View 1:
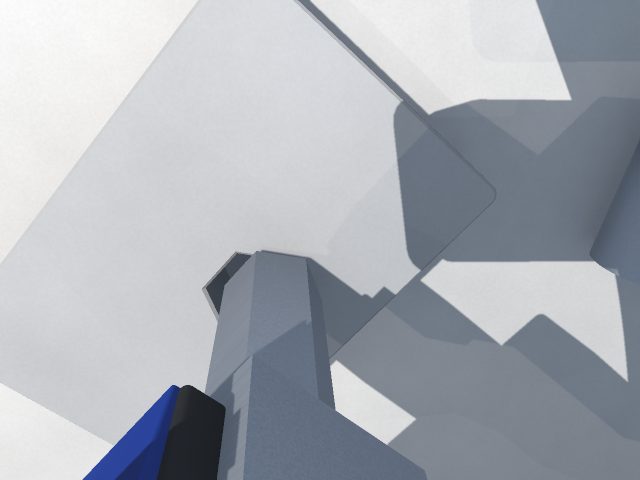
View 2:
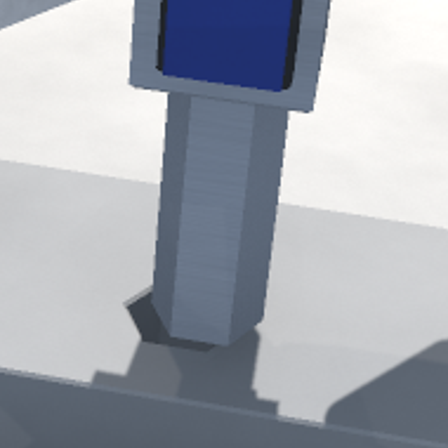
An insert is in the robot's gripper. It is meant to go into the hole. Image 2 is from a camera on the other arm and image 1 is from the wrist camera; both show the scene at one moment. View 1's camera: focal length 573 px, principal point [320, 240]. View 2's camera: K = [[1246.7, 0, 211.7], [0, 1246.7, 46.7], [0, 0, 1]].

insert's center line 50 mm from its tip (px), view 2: [228, 101]
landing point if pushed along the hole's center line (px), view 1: [273, 286]
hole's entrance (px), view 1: [255, 296]
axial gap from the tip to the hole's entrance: 0.3 cm
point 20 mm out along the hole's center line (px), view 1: [251, 342]
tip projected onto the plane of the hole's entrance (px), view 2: [205, 322]
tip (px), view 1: [273, 292]
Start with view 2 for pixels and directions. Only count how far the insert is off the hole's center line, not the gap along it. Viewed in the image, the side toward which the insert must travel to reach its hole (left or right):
Left
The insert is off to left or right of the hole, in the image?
Right
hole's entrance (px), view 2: [183, 313]
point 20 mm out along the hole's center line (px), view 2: [190, 234]
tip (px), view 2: [206, 311]
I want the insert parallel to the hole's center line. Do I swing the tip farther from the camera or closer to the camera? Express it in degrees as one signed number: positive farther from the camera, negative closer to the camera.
0
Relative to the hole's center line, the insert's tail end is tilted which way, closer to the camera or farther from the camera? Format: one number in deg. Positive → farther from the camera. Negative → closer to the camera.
0
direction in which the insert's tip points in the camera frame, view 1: [-0.06, -0.41, 0.91]
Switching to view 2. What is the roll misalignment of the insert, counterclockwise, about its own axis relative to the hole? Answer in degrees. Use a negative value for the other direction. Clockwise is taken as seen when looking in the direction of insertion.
0
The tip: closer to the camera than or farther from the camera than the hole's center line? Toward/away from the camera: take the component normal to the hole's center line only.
closer
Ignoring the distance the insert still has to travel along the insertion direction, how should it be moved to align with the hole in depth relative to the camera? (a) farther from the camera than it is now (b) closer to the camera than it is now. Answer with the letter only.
a
